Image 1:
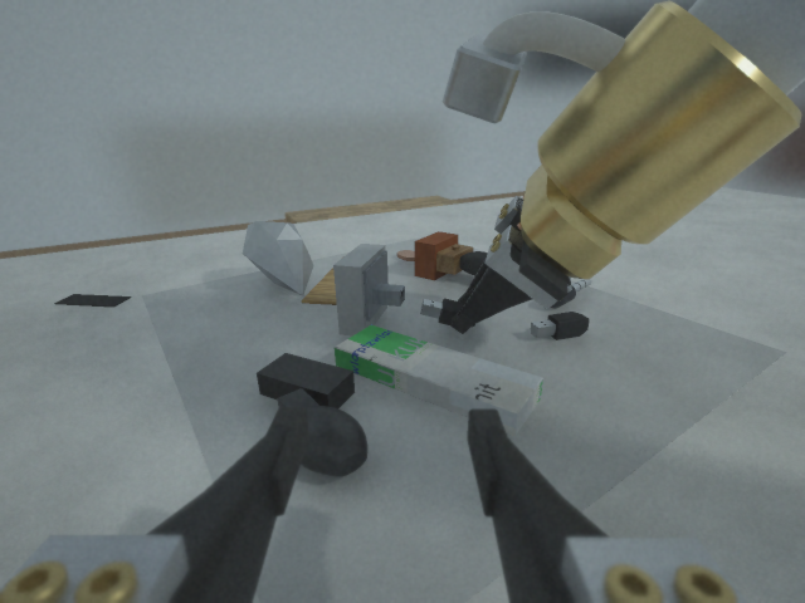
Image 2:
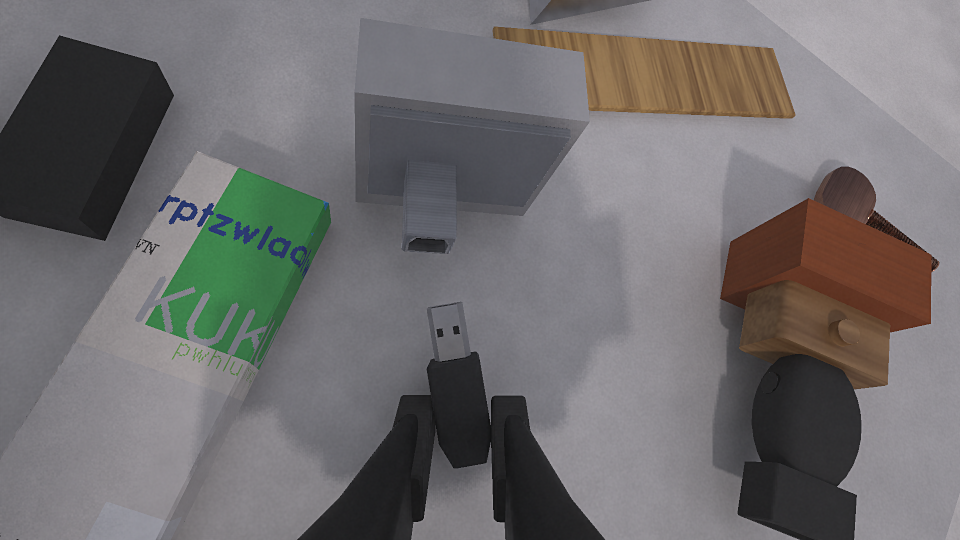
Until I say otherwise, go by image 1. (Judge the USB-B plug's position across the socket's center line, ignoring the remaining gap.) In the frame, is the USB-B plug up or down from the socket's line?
It's down from the line in the frame.
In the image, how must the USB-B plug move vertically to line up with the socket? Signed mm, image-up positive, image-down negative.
+4.9 mm
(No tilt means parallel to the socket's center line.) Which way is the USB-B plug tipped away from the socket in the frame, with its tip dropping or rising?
rising
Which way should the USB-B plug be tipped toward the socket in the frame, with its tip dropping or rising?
dropping
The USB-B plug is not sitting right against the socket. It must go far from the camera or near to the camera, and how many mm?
Near to the camera, by 7.4 mm.
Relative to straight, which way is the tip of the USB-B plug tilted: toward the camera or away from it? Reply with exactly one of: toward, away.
toward
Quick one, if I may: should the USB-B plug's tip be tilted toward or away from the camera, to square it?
Away
